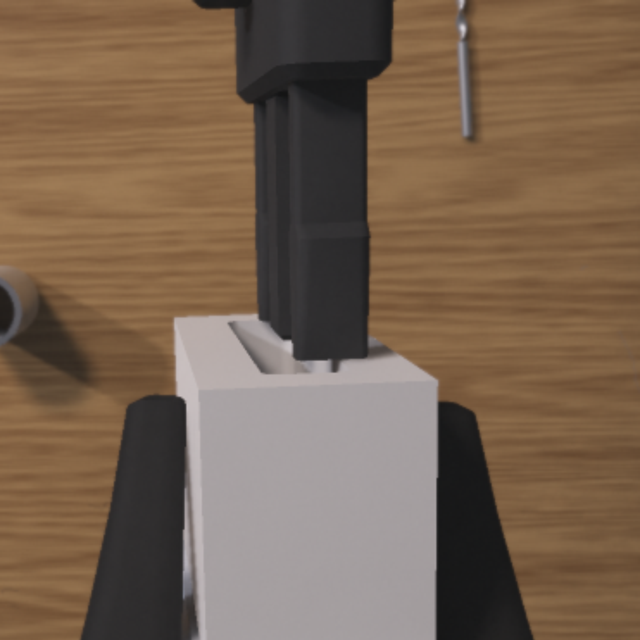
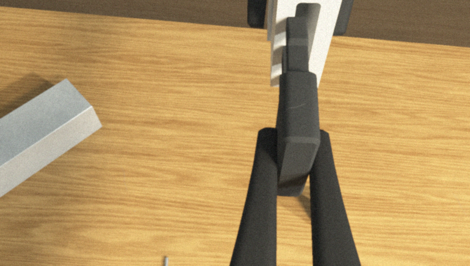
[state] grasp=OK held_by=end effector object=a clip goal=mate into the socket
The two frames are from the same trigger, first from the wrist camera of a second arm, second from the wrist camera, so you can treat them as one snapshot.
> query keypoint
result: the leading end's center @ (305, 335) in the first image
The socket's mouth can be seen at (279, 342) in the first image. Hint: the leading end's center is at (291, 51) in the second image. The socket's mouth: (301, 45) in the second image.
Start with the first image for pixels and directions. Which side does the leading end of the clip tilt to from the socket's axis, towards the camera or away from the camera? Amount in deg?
0°
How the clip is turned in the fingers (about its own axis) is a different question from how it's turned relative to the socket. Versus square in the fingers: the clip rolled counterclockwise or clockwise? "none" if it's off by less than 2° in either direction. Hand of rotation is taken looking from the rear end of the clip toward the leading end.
none
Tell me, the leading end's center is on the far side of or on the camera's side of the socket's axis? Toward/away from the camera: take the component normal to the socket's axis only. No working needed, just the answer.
Far side
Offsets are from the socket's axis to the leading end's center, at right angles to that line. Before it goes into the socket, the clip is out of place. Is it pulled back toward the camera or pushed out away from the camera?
Pushed out
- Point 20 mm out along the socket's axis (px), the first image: (275, 114)
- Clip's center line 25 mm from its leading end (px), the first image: (302, 54)
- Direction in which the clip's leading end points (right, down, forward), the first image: [0.04, 0.98, 0.20]
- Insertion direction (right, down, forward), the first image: [0.04, 0.98, 0.20]
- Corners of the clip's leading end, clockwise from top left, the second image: (286, 16), (307, 17), (295, 80), (278, 79)
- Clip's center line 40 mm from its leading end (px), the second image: (293, 165)
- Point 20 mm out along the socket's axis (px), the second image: (303, 97)
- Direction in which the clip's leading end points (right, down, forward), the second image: [0.06, -0.87, 0.49]
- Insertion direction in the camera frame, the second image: [0.06, -0.87, 0.49]
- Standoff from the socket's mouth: 0.2 mm
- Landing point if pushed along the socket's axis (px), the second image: (291, 51)
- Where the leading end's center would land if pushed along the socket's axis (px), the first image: (306, 337)
